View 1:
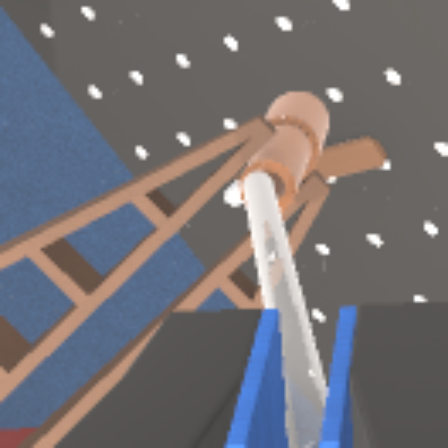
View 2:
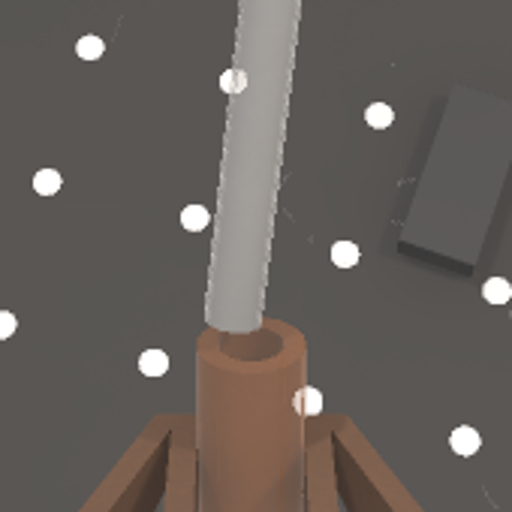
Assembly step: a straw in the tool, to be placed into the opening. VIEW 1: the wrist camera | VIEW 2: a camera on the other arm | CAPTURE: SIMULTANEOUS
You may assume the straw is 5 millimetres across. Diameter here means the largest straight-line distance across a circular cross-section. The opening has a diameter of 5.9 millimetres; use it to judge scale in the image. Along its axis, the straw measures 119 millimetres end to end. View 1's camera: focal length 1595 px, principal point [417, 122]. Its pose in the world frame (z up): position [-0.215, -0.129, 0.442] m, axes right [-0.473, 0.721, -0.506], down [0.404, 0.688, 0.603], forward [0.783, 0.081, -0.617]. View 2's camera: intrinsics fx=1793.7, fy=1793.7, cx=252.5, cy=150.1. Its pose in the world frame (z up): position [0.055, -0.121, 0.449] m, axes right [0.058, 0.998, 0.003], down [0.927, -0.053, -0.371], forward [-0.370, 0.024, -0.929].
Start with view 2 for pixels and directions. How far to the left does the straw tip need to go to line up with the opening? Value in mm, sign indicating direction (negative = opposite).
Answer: -1.7
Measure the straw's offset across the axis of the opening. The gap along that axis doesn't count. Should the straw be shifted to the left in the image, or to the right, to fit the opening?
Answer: It should be shifted to the right.
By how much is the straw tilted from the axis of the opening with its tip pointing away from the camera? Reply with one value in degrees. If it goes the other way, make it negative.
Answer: -7
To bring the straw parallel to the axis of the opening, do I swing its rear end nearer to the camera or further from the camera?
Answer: Nearer
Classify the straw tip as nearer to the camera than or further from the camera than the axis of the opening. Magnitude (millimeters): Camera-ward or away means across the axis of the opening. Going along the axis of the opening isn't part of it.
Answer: 0.3 mm nearer
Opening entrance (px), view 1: [267, 188]
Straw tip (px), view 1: [257, 185]
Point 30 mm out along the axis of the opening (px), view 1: [246, 234]
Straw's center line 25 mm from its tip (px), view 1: [265, 222]
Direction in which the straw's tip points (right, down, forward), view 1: [-0.15, -0.19, 0.97]
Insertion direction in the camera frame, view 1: [0.02, -0.19, 0.98]
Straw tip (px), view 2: [232, 320]
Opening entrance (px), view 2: [251, 343]
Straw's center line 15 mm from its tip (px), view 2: [251, 159]
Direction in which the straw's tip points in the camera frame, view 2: [-0.11, 0.94, 0.31]
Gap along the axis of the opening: 2.5 mm
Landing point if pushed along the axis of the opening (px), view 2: [232, 345]
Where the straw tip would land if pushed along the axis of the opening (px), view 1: [259, 182]
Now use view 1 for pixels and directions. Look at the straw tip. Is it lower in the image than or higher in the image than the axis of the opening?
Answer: Higher
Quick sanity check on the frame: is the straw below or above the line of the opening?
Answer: Above
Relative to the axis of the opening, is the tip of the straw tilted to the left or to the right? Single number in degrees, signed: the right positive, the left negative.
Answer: -9
